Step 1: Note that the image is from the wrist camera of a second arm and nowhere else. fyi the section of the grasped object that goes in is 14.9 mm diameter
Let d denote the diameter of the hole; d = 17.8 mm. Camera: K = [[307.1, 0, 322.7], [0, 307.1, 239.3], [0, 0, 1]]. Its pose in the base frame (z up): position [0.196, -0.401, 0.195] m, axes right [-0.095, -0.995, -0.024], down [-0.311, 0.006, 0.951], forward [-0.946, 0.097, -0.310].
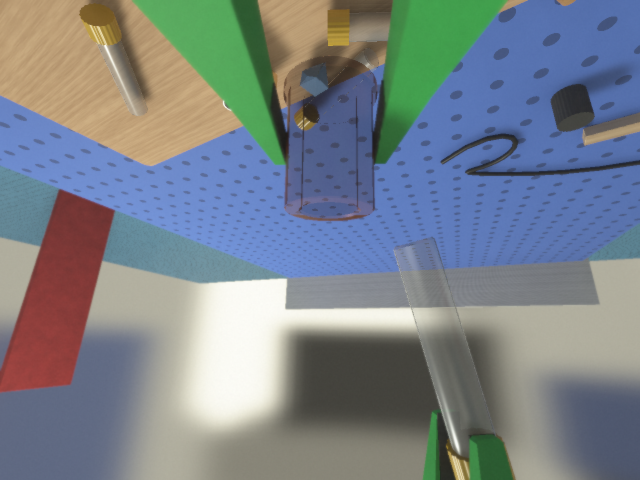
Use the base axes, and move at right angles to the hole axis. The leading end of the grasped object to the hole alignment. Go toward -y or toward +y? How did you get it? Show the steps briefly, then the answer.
Move to the right ≈ -27.4 mm, along [0.07, -1.00, 0.01]
Move away from the viewer ≈ -20.7 mm, along [-0.99, -0.07, -0.14]
y: -27.4 × -1.0 + -20.7 × -0.07 = 28.8 mm
So: +y

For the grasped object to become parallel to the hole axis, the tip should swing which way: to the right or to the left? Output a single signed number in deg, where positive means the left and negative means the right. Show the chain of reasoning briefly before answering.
Tip at [413, 241]
50 mm back along its center line: [455, 380]
If it were straight, that would be at [419, 390]
The difference has a component of 40.2 px to the right
At about 3.1 px/mm, that's 40.2 / 3.1 = 13.0 mm
Its tail end leans asin(13.0 / 50) = 15° that way, so its tip points to the left
So: -15

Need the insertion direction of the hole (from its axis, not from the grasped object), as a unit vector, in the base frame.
[0.14, 0.00, -0.99]

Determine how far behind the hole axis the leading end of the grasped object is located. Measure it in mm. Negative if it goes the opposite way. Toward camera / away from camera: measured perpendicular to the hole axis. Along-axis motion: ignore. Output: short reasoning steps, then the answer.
Tip at [413, 241], hole at [329, 211]
Gap along the axis ≈ 6.7 mm
Pushed straight in, it lands at [412, 223]
Its miss has a component of 14.8 px away from the viewer
Scale that way ≈ 0.71 px/mm
Offset = 14.8 / 0.71 = 20.8 mm
So: 20.8

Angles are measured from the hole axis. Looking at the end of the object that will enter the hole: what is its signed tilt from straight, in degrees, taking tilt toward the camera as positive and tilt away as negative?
8°

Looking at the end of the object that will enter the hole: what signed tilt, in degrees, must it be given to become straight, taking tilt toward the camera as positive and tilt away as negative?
-8°

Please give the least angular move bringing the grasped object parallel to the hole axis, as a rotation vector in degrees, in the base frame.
[-15, 6, -2]

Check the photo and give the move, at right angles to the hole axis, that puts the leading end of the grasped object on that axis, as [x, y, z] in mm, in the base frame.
[18.6, 28.7, 2.7]
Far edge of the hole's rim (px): [333, 217]
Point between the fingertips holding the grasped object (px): [463, 422]
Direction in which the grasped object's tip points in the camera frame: [-0.27, -0.96, 0.08]
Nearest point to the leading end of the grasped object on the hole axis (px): [329, 232]
